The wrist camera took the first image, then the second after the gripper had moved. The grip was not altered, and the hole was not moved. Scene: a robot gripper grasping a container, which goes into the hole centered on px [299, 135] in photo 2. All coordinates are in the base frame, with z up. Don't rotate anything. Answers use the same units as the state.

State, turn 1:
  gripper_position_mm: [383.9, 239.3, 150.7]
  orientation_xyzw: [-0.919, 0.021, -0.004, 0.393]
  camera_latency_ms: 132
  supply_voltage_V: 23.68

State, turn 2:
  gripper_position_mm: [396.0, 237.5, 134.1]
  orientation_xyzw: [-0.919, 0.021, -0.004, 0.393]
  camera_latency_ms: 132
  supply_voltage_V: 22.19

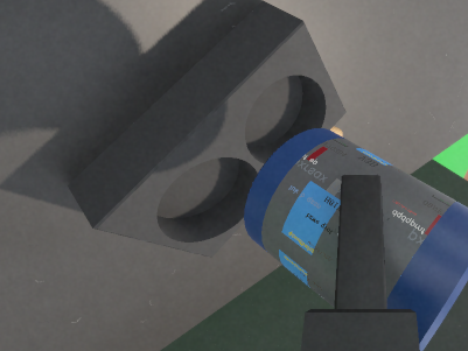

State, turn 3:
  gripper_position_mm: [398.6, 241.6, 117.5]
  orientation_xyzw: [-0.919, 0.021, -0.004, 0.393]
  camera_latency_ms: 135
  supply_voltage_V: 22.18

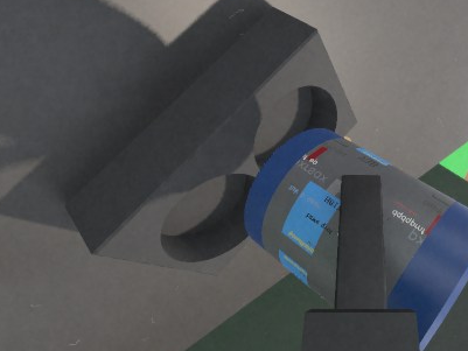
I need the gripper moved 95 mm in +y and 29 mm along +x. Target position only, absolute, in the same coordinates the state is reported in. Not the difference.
[427.6, 336.6, 117.5]

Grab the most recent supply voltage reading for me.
22.18 V

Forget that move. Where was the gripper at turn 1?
[383.9, 239.3, 150.7]
